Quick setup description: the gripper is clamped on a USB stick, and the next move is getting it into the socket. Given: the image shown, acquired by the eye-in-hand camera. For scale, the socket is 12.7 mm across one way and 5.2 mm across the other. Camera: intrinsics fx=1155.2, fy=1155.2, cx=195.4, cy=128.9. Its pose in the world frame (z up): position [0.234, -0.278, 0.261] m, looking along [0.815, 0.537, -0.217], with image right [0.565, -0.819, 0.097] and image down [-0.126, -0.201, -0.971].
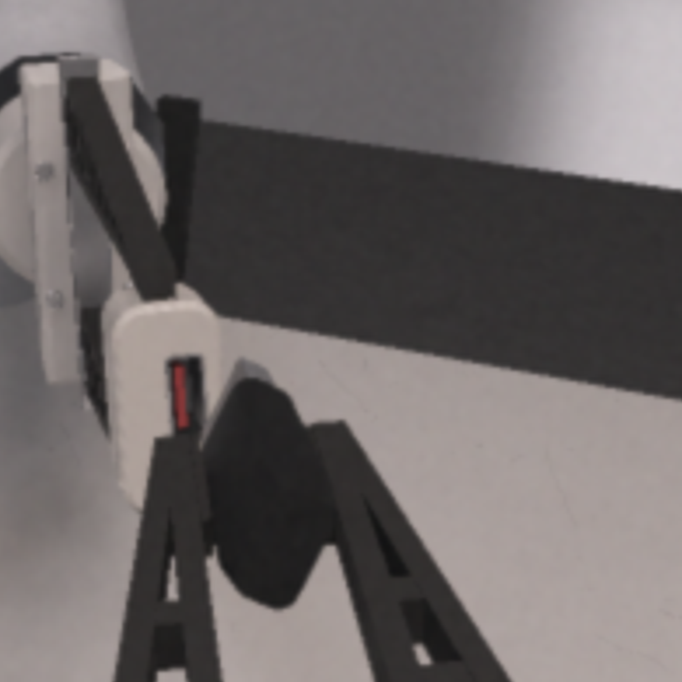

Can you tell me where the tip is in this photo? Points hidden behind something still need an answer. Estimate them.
(234, 401)

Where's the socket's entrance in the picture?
(187, 397)

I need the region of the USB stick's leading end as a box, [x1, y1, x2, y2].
[200, 355, 268, 447]

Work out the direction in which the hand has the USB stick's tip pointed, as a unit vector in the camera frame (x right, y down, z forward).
[-0.08, -0.09, 0.99]

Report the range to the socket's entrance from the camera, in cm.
18.5 cm

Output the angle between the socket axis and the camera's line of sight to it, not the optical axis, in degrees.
19

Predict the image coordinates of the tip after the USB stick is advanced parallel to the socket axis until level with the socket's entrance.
(200, 357)

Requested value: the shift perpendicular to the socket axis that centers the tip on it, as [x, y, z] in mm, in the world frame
[-2.0, 0.4, -6.3]

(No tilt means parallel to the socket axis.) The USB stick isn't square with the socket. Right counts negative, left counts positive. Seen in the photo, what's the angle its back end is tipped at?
6°

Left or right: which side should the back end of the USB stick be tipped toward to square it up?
Right

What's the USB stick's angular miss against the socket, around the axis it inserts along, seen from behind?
30 degrees clockwise

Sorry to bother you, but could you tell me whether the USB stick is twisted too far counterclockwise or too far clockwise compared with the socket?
Clockwise

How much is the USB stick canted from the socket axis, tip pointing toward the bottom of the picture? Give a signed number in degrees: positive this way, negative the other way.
-2

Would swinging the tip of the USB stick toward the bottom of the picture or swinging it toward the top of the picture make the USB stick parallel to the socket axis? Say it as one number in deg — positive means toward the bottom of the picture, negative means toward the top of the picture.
2

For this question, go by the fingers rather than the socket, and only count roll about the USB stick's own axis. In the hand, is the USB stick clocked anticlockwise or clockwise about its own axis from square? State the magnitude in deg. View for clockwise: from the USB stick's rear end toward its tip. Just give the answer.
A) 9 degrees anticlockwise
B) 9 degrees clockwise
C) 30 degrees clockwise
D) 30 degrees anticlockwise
C

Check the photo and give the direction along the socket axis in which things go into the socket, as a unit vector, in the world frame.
[0.70, 0.69, -0.18]

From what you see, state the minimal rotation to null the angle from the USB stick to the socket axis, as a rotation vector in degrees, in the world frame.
[-1, 3, 6]

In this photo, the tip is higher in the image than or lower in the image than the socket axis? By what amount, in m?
0.006 m higher

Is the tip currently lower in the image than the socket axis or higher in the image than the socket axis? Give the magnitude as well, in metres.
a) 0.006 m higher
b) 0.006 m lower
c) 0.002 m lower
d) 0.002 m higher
a
